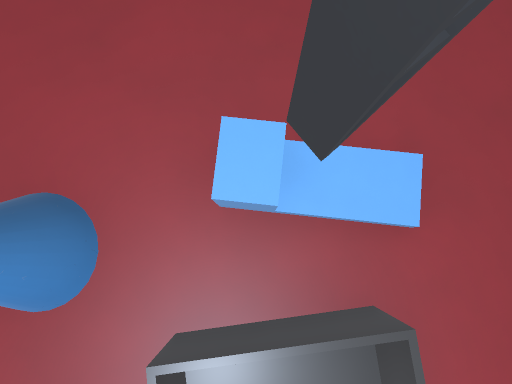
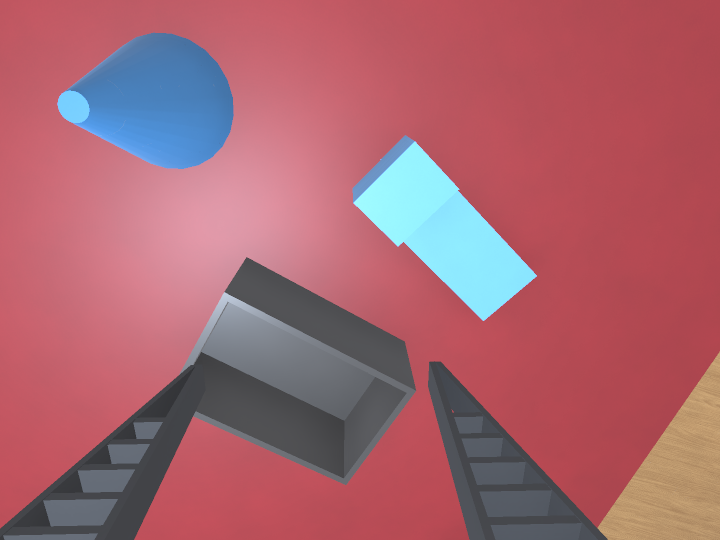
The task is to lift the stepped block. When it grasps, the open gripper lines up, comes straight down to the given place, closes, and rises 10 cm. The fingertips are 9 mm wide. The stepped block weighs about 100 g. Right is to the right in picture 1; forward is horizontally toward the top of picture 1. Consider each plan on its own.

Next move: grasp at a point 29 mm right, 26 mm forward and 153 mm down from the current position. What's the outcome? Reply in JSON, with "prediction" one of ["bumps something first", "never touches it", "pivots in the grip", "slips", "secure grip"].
{"prediction": "slips"}

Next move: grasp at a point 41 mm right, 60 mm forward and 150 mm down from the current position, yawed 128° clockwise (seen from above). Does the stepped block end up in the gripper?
No
